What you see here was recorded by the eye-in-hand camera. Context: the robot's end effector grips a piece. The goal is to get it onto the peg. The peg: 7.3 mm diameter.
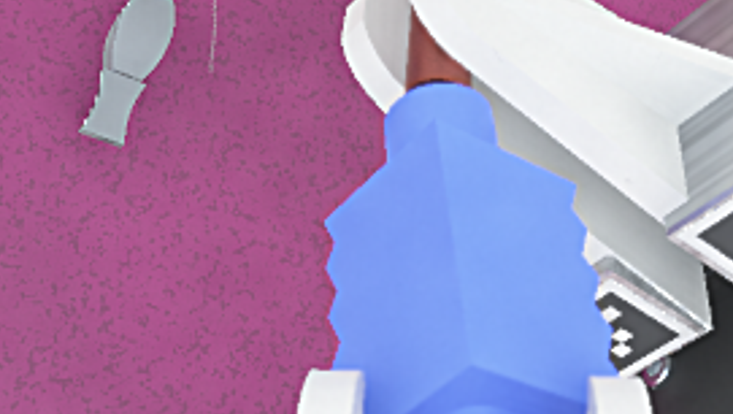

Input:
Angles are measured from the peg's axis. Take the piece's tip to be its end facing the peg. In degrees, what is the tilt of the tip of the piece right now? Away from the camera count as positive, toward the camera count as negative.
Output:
-3.5°
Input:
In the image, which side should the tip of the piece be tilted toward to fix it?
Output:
Right
